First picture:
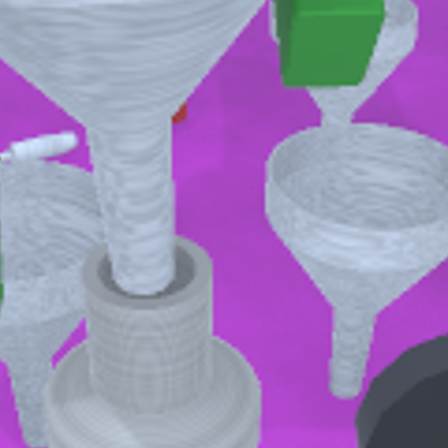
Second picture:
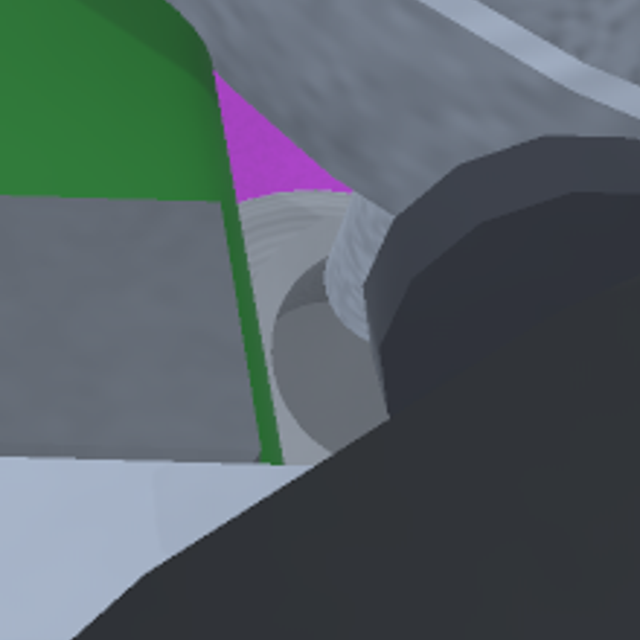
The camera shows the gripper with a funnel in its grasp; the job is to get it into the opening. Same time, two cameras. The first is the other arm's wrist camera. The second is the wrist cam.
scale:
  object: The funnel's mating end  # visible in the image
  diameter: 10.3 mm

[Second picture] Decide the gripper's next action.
Swing the funnel's back end 2.6 degrees left and 9.2 degrees down in the image, pivoting on its tip. Shift the funnel 4 mm down in the image. Then guide it straight in.
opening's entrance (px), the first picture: (147, 268)
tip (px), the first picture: (144, 273)
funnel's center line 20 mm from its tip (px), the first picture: (131, 158)
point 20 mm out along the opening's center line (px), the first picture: (142, 143)
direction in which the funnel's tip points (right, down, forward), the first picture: [0.07, 0.71, 0.70]
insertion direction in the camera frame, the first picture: [0.03, 0.82, 0.58]
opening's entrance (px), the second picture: (382, 355)
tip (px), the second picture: (390, 284)
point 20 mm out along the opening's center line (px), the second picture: (452, 292)
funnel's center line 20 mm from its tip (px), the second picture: (472, 147)
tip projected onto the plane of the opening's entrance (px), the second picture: (383, 291)
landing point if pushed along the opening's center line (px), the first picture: (144, 286)
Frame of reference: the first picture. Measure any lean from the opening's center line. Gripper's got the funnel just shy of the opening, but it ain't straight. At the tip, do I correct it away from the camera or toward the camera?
Toward
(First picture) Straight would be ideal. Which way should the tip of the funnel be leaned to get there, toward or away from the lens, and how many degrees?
Toward the lens, 9.2°
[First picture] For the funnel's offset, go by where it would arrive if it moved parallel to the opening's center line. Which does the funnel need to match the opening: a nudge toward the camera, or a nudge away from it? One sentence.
It needs a nudge away from the camera.
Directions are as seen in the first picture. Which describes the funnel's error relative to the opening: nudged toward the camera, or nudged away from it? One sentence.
It's nudged toward the camera.
